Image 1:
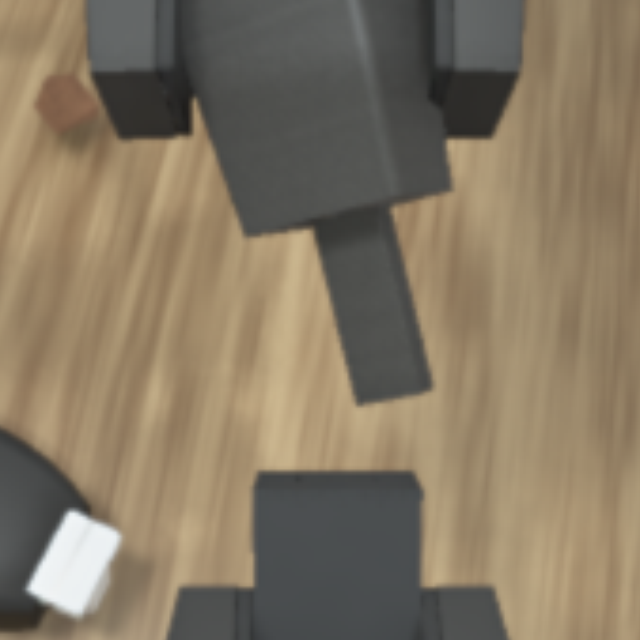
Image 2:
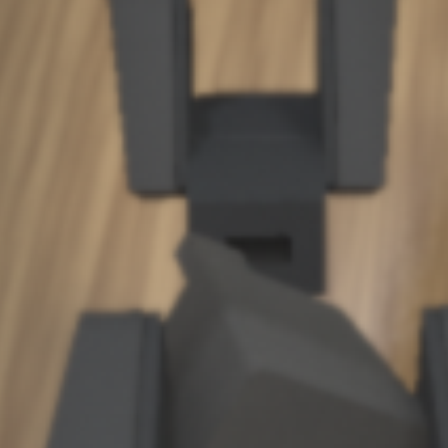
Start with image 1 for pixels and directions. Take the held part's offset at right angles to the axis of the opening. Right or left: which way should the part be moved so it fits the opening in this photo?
left
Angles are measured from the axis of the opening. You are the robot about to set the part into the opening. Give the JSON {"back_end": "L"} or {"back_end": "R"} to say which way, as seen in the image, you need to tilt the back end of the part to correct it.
{"back_end": "R"}
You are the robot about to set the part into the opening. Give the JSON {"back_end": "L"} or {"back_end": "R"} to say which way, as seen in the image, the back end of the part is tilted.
{"back_end": "L"}
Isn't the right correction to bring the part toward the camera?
No
